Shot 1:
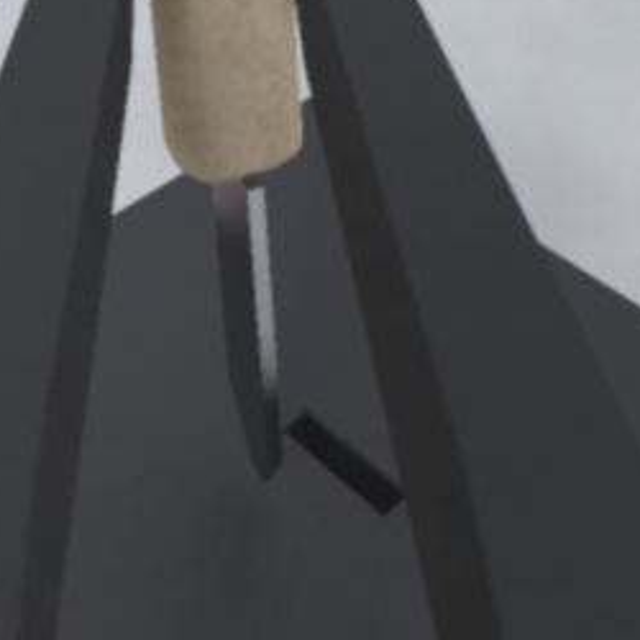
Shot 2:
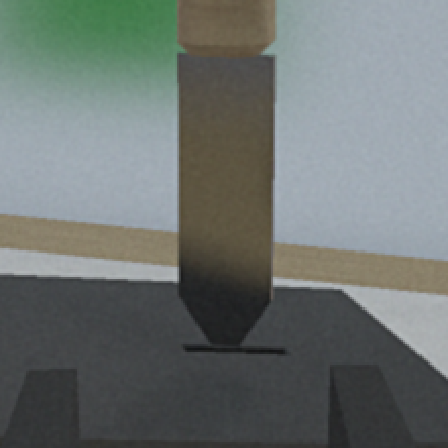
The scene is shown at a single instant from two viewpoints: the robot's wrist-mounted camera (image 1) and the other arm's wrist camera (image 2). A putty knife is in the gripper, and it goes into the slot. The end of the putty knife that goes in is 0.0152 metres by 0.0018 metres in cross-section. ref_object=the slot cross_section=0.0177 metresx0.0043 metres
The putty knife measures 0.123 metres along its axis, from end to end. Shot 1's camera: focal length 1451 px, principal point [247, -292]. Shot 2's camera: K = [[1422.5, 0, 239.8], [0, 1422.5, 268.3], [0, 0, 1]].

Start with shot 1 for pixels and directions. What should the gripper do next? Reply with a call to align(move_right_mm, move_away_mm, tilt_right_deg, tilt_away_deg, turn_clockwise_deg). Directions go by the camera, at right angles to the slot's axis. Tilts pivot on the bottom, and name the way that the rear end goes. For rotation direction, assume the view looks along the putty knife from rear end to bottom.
align(10.7, 5.4, 5, -2, -25)
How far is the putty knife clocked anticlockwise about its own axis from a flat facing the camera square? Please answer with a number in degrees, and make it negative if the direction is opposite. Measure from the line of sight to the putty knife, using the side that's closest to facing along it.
16
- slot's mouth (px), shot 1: [343, 459]
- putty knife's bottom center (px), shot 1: [258, 467]
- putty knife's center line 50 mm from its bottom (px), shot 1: [231, 128]
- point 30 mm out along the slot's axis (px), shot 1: [355, 277]
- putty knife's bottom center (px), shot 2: [225, 344]
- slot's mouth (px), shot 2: [236, 349]
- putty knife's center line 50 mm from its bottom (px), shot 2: [226, 33]
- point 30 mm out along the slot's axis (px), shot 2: [252, 175]
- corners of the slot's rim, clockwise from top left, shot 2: [183, 344], [283, 347], [289, 354], [187, 351]
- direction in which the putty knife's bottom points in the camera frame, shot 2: [-0.01, 0.97, 0.25]
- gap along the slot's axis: 4 mm
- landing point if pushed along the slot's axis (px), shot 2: [223, 366]
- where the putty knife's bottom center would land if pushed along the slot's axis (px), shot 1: [258, 488]
